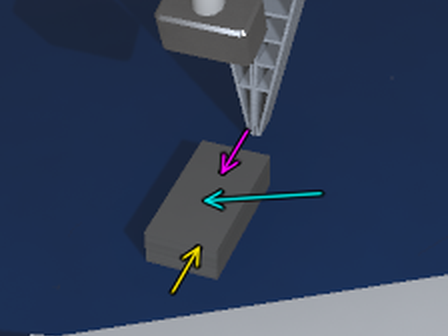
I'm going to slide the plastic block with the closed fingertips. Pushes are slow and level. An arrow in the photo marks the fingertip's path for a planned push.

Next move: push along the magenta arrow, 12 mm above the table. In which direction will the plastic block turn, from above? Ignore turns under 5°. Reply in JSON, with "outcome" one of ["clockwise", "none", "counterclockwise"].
{"outcome": "none"}
